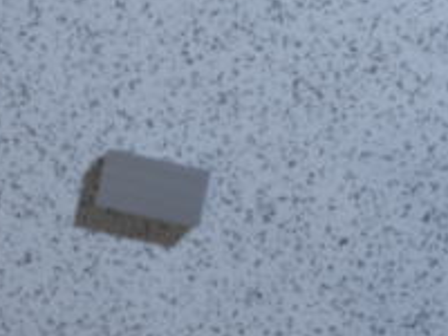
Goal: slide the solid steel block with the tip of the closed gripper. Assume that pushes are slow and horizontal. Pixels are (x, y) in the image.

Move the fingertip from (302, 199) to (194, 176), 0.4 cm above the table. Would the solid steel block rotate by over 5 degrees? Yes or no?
Yes
